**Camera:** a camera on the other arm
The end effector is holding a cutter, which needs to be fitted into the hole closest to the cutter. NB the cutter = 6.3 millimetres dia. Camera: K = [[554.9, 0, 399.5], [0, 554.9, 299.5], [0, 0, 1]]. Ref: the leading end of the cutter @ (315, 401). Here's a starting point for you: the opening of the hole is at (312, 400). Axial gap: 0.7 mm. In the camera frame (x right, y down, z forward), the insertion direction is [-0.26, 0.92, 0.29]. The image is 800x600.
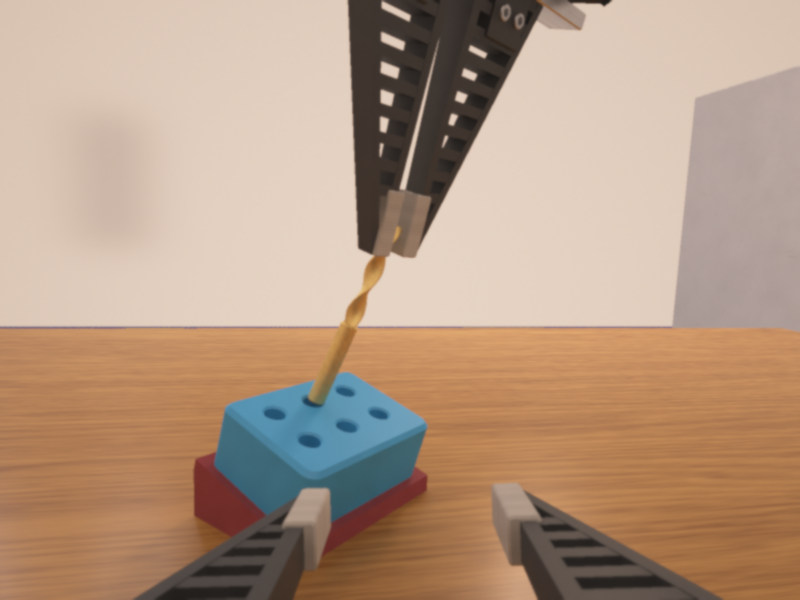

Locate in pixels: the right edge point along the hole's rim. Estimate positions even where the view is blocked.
(322, 403)
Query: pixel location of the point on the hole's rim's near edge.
(311, 405)
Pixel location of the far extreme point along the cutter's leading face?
(316, 398)
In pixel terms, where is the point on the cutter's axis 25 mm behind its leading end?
(344, 337)
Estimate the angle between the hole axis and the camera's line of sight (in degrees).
61
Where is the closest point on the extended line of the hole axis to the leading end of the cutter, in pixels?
(313, 399)
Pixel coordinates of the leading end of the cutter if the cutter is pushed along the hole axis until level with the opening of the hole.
(315, 402)
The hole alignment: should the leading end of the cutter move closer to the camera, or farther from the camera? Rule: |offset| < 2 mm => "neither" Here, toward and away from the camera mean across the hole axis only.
neither
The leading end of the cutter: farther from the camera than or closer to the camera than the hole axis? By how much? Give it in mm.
1.0 mm closer
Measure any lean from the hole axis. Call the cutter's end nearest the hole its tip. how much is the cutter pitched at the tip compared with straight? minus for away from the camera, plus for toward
+8°
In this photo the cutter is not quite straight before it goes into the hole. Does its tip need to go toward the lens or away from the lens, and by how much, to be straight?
Away from the lens, 8°
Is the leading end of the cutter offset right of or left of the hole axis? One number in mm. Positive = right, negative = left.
0.9
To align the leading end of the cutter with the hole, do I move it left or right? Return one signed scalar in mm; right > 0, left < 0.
-0.9
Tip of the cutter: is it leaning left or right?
Left.
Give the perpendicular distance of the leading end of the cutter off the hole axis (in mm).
1.3
